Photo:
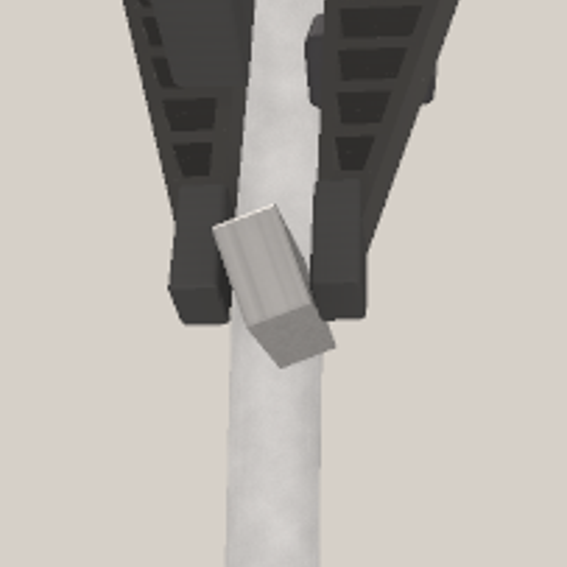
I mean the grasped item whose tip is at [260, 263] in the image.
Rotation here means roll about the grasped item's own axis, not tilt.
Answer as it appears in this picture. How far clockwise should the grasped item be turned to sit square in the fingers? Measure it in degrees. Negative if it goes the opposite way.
+19
